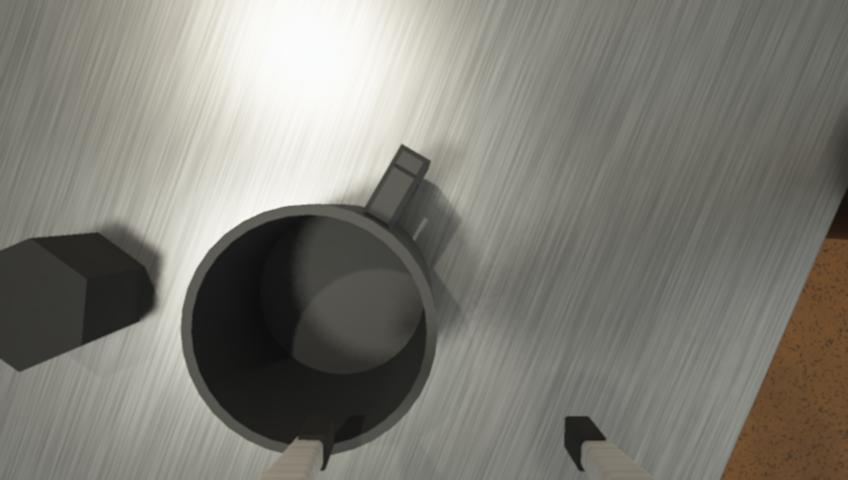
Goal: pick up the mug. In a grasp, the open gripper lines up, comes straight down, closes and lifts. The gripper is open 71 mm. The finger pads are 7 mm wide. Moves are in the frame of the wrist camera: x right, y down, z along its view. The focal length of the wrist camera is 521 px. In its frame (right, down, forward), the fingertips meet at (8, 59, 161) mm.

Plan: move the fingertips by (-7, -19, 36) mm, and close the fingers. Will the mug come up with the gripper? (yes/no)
yes

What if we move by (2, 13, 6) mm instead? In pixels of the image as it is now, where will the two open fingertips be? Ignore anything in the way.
(344, 465) and (565, 465)

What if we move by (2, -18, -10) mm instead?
(336, 382) and (581, 382)

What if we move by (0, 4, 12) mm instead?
(340, 428) and (554, 429)

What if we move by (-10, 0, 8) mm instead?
(307, 422) and (526, 422)
